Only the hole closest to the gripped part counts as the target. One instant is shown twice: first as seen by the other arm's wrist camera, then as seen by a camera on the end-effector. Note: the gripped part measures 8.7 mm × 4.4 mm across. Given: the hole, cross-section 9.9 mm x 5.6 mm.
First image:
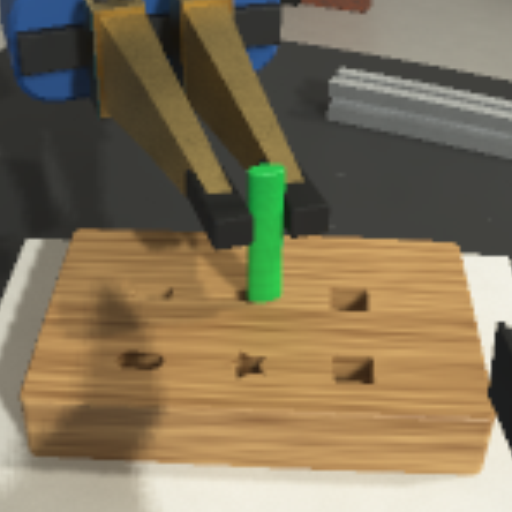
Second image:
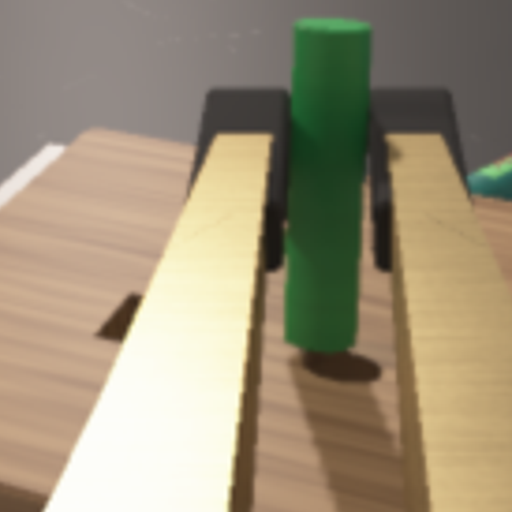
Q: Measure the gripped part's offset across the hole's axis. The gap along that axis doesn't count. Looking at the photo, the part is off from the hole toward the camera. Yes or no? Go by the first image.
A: Yes
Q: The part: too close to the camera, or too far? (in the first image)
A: Too close
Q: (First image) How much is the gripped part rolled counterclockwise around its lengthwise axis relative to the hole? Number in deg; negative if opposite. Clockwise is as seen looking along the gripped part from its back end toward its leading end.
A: 14.6
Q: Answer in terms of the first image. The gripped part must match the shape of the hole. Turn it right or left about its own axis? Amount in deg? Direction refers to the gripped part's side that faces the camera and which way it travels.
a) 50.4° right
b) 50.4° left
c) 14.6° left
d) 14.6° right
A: c
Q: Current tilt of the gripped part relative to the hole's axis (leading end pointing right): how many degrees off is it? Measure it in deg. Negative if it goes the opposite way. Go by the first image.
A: 0.4
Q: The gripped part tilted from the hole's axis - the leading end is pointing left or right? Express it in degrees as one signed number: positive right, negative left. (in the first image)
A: 0.4
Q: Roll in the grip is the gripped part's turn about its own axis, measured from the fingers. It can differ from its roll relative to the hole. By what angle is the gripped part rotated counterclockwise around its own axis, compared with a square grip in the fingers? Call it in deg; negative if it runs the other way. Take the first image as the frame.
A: -5.1
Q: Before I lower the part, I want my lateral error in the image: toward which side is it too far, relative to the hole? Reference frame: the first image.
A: The right.
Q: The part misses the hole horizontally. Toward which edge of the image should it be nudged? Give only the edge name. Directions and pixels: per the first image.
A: left
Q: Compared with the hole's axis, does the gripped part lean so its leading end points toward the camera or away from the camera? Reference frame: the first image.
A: away
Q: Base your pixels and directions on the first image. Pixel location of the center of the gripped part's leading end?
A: (264, 297)
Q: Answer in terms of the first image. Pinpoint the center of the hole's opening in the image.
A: (251, 295)
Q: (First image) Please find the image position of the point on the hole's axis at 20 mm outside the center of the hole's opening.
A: (252, 228)
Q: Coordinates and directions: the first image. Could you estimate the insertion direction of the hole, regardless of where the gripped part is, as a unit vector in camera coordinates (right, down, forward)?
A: [0.01, 0.76, 0.65]
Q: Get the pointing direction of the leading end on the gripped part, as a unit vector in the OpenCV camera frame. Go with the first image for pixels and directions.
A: [0.03, 0.69, 0.73]
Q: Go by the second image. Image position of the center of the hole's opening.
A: (341, 366)
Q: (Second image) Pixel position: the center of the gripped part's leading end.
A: (320, 343)
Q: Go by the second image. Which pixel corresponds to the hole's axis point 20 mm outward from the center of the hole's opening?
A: (342, 212)
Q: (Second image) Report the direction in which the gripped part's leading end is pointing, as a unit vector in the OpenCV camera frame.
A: [-0.04, 0.97, 0.23]
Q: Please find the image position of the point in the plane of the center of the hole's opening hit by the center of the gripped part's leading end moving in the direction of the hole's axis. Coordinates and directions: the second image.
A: (320, 350)
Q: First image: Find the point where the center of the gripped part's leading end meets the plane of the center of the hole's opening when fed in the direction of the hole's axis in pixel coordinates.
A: (264, 300)
